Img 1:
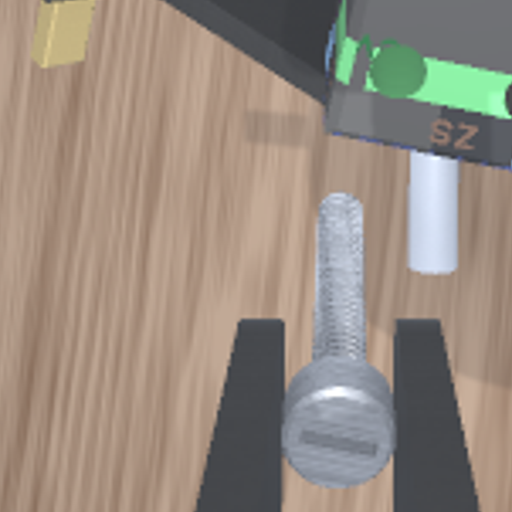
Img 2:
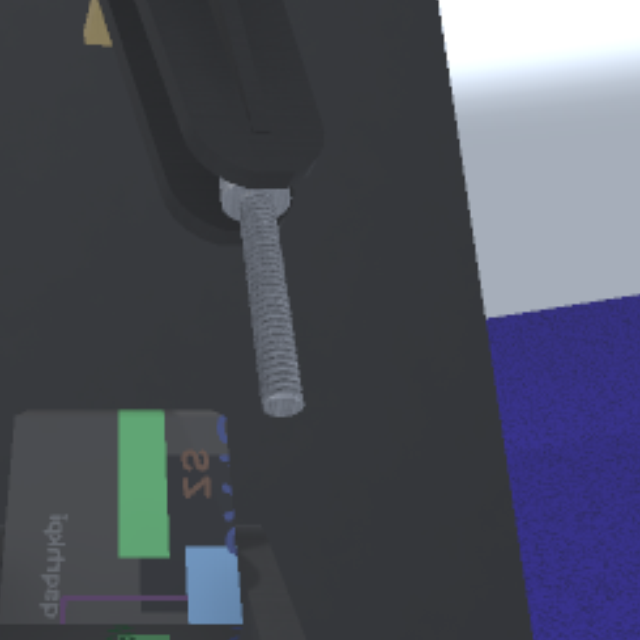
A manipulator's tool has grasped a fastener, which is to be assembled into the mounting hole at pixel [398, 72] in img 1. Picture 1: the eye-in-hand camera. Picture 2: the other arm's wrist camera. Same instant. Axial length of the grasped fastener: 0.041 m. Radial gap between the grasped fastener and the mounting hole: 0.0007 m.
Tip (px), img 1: (340, 211)
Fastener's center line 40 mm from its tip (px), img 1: (338, 436)
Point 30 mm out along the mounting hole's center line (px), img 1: (409, 198)
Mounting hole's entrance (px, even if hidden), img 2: (138, 431)
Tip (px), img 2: (283, 407)
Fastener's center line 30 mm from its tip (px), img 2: (259, 229)
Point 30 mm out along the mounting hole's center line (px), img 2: (136, 250)
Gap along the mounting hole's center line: 1.8 mm
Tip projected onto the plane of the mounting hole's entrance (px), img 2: (284, 420)
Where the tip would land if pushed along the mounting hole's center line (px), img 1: (340, 203)
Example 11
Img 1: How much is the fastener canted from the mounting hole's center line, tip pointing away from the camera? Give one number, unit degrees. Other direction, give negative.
0
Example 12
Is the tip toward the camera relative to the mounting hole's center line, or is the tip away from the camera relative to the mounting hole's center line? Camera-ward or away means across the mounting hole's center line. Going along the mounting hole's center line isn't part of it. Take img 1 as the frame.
Away
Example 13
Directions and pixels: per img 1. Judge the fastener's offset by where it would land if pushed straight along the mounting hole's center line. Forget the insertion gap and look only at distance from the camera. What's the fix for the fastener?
Move it toward the camera.
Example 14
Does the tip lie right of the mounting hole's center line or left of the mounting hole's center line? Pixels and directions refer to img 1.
Left
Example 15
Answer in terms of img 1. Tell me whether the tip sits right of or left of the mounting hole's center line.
Left
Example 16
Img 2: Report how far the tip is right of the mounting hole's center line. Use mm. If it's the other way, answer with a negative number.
+20.1
